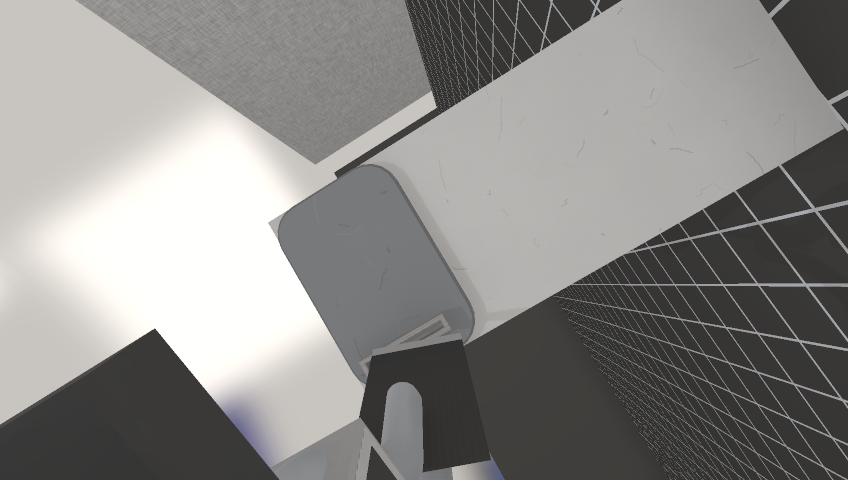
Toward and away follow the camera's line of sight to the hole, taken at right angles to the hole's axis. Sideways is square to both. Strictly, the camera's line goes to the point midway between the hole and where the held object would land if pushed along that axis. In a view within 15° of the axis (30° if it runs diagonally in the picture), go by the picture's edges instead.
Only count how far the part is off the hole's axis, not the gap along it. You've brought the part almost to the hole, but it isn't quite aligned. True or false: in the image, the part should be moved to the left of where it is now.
True

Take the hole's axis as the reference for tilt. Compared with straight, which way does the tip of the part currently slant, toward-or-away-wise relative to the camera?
Toward the camera

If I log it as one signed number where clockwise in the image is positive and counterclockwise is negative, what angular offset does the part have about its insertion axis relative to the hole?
20°

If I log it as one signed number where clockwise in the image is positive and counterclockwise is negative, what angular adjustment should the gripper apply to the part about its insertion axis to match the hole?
-20°

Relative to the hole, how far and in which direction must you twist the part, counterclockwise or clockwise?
Twist it 20° counterclockwise.

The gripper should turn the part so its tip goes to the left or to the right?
So the tip goes to the right.

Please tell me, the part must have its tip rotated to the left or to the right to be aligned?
To the right.

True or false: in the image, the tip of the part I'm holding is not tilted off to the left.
False

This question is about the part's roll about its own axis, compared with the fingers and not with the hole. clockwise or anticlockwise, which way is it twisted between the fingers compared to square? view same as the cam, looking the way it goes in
clockwise

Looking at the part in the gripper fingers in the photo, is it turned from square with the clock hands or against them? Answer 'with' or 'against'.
with

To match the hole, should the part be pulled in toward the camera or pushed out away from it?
Pushed out

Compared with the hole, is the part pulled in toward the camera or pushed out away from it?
Pulled in

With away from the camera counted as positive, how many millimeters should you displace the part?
4 mm
